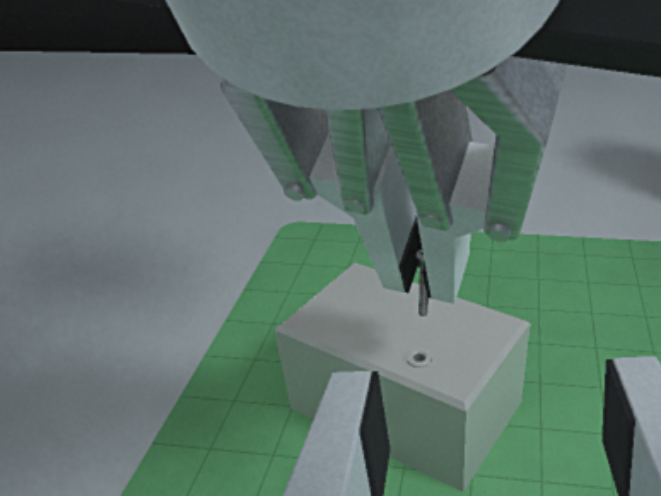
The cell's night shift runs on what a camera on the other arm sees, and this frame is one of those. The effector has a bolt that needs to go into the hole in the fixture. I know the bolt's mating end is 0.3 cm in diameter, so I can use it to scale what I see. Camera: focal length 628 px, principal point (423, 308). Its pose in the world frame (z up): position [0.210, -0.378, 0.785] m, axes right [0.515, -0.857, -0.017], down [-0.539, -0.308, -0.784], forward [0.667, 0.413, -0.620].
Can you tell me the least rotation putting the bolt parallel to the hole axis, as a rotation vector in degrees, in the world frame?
[-4, 3, 0]
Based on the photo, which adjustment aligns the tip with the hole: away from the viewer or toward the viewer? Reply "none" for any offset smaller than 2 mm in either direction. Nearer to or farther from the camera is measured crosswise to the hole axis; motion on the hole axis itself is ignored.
none
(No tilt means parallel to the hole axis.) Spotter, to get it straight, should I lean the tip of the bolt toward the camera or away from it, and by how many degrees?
Toward the camera, 5°
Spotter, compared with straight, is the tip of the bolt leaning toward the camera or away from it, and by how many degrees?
Away from the camera, 5°
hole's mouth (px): (418, 356)
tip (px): (423, 313)
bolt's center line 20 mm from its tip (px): (424, 263)
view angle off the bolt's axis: 46°
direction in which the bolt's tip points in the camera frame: [-0.02, 0.73, 0.68]
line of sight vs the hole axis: 47°
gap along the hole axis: 17.1 mm
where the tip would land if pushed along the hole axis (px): (424, 354)
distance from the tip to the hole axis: 2.0 mm
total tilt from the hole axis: 5°
